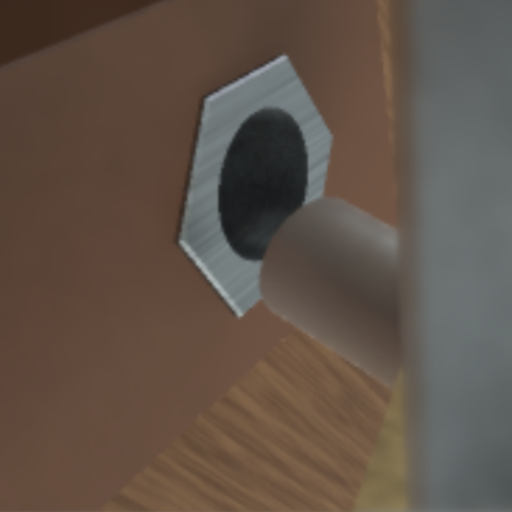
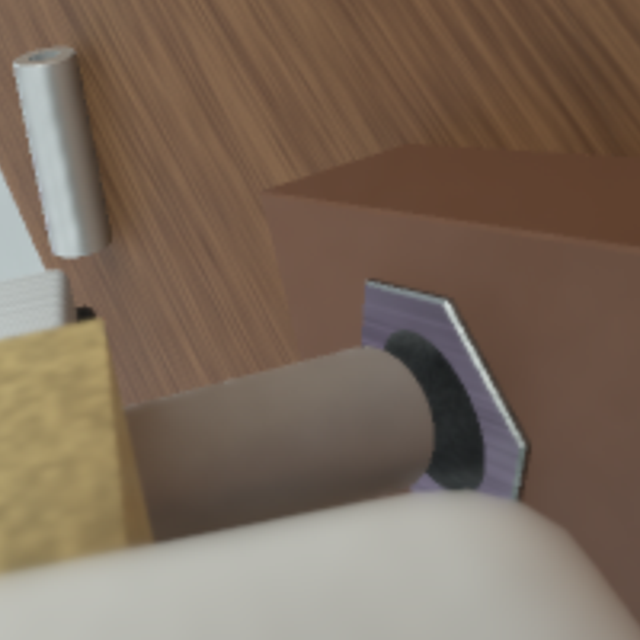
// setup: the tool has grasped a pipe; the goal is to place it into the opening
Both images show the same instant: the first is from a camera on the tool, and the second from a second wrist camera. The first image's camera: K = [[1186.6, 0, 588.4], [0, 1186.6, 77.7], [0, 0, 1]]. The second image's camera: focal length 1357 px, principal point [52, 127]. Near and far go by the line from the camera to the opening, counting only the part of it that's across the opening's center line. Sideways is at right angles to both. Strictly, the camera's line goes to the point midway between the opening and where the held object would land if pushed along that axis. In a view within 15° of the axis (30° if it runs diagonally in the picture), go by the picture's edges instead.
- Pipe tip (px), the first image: [310, 256]
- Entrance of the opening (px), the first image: [265, 183]
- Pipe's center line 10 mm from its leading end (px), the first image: [373, 293]
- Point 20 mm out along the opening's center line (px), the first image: [416, 201]
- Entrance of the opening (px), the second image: [430, 412]
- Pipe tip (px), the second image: [376, 418]
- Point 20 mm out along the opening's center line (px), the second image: [267, 475]
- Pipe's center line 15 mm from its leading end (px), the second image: [266, 451]
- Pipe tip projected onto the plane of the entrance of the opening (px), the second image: [460, 385]
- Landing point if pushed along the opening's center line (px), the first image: [234, 245]
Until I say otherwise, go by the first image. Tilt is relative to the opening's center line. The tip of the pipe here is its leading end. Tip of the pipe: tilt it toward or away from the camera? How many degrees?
Toward, 10.3°
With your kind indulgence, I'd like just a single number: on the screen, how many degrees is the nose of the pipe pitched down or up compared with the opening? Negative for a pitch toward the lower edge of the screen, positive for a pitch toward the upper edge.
+17.5°
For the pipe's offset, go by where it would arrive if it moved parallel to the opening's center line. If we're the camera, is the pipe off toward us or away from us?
toward us
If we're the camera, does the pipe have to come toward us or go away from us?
away from us
